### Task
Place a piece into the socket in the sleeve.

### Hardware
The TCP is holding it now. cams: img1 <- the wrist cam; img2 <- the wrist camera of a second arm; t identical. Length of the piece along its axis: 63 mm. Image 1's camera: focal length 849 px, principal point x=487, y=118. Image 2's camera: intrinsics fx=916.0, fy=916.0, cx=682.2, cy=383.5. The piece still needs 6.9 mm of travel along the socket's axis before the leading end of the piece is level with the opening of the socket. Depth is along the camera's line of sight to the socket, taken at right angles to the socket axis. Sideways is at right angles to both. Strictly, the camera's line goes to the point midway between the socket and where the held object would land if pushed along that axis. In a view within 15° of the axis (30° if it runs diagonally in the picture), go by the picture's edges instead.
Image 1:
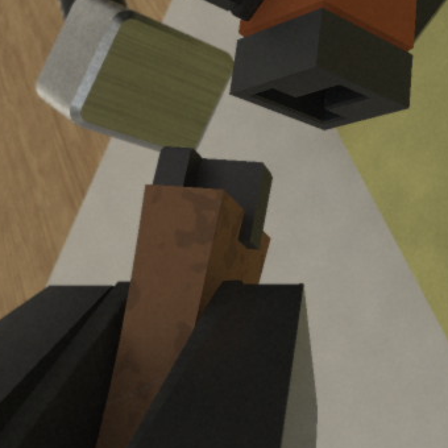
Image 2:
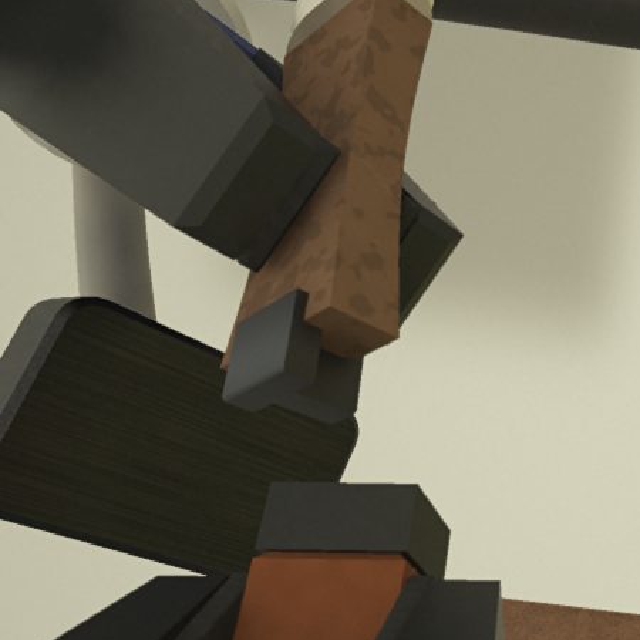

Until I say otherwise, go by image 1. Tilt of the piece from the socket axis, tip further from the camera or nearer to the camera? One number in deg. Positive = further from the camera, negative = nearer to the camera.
2
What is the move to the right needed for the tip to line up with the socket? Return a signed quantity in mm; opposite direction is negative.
9.0
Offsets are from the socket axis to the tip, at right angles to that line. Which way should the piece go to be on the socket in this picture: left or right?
right
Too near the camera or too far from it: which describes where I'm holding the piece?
Too far from it.
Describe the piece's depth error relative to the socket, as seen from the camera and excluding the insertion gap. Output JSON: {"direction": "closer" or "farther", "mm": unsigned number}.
{"direction": "farther", "mm": 3.9}
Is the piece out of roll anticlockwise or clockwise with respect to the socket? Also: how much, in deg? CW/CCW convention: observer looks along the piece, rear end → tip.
36 deg clockwise
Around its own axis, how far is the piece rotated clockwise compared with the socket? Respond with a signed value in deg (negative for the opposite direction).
36
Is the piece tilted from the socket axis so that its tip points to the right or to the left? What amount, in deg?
3 deg right
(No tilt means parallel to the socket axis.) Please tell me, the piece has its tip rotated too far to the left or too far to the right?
Too far to the right.
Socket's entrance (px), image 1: x=320, y=101
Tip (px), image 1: x=223, y=164
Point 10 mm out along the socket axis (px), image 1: x=310, y=192
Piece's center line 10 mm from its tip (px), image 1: x=204, y=258
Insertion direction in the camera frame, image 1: [0.03, -0.94, 0.35]
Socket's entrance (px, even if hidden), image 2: x=366, y=507
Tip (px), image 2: x=300, y=403
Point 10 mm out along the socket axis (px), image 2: x=384, y=415
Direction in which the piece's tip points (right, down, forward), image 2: [0.05, 0.89, -0.46]
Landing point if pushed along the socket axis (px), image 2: x=283, y=473
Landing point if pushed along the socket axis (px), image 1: x=232, y=103
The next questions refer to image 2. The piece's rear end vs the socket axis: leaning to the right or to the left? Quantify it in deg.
4 deg left
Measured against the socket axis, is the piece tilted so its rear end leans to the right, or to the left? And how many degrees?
4 deg left
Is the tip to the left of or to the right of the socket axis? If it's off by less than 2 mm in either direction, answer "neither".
Left
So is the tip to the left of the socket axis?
Yes
